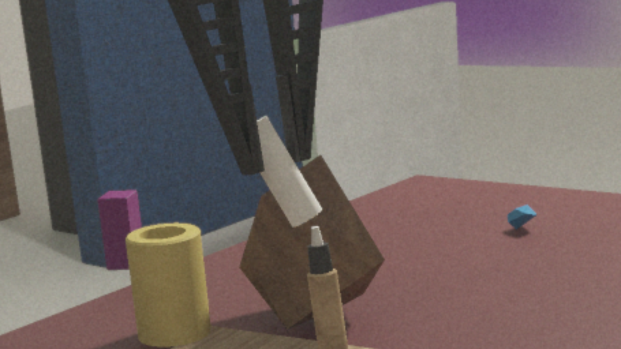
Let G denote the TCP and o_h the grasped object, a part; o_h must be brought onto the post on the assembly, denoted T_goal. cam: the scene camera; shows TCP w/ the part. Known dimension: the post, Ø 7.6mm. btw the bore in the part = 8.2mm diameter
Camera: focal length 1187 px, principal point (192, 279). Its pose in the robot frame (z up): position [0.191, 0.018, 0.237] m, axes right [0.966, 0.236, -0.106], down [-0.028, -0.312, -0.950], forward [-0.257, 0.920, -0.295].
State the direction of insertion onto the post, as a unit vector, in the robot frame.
[0.08, -0.06, -1.00]
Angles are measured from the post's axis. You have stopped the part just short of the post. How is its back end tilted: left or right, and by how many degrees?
Left, 22°
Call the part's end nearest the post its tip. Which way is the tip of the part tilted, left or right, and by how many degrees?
Right, 22 degrees
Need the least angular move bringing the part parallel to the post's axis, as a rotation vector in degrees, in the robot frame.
[-1, 22, -1]
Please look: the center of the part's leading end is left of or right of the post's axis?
Left
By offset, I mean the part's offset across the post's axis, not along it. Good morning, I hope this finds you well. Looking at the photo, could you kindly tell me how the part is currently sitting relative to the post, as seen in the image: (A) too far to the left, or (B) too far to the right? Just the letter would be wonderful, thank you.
A
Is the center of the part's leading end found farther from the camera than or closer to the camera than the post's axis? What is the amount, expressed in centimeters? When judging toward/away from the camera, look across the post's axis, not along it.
Can't tell exactly from this view: somewhere between 0.50 cm closer and 0.50 cm farther. I'd look again from closer, or from another side.
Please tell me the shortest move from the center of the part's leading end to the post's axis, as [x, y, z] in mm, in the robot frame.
[1.5, 2.4, 0.0]
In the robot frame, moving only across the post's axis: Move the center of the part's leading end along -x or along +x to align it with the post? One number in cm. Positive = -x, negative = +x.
-0.15
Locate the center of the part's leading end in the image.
(307, 218)
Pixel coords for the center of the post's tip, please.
(315, 227)
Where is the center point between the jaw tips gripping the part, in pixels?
(276, 166)
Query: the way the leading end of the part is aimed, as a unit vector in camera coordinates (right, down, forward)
[0.52, 0.85, 0.12]
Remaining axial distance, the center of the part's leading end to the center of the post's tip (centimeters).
0.35 cm
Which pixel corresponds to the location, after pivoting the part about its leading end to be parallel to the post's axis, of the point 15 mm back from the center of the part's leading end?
(300, 172)
